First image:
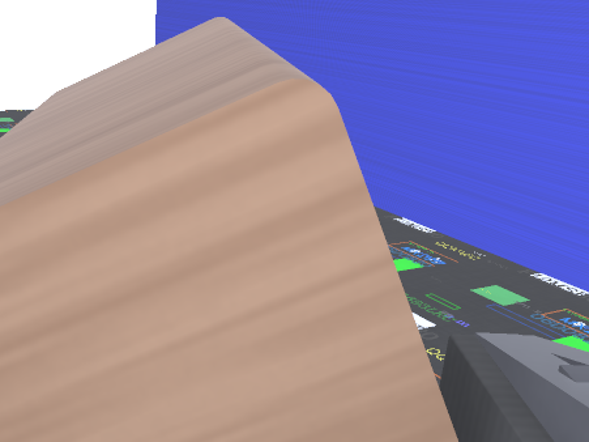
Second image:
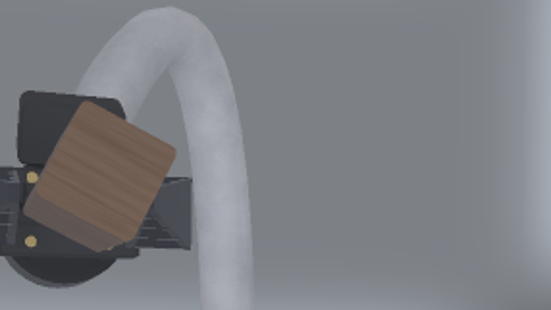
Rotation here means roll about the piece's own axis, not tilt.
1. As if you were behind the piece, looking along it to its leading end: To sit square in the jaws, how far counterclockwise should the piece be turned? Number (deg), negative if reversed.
-26
